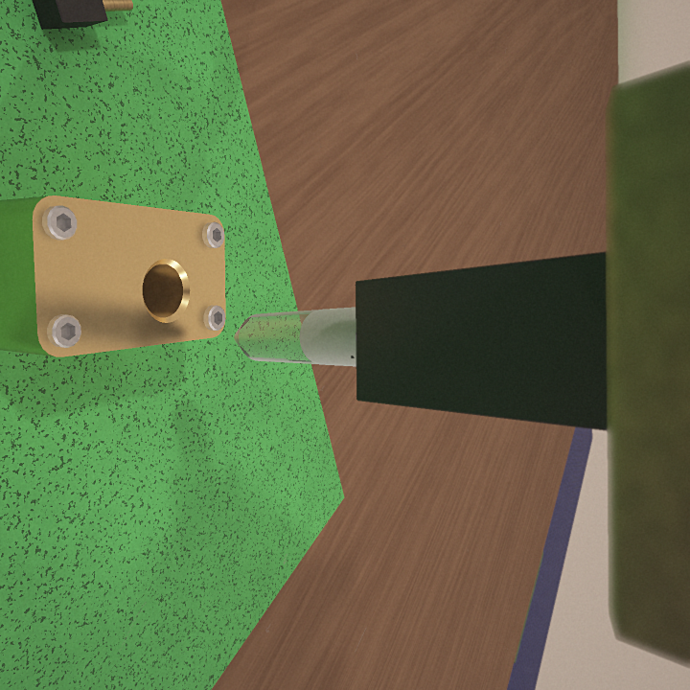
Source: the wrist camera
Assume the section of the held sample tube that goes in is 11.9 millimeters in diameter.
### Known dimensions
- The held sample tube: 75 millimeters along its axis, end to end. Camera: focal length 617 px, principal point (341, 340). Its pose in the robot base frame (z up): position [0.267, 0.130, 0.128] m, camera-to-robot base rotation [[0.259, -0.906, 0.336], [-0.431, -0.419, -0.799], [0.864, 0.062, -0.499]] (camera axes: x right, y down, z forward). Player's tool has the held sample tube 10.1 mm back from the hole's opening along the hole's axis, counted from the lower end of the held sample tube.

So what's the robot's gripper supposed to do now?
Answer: Swing the held sample tube's back end 3 deg toward the bottom of the picture and 22 deg further from the camera, pivoting on its tip. Shift the held sample tube 11 mm toward the top of the picture and 16 mm nearer to the camera. Then guide it straight in.
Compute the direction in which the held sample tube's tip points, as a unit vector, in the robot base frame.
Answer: [0.10, -0.36, -0.93]
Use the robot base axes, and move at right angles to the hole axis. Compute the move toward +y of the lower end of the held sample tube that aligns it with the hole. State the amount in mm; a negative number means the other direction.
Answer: 20
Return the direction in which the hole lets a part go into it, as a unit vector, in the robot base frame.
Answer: [0.00, 0.00, -1.00]
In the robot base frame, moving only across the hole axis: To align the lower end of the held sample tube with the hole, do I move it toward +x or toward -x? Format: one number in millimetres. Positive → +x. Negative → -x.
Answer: 3
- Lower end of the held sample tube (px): (239, 337)
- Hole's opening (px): (167, 290)
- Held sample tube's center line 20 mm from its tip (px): (279, 337)
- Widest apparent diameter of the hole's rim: 54 px
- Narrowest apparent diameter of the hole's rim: 40 px
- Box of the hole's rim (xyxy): [146, 263, 186, 317]
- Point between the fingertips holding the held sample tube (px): (405, 340)
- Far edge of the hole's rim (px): (186, 292)
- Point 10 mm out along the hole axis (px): (197, 291)
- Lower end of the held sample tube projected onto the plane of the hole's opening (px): (210, 335)
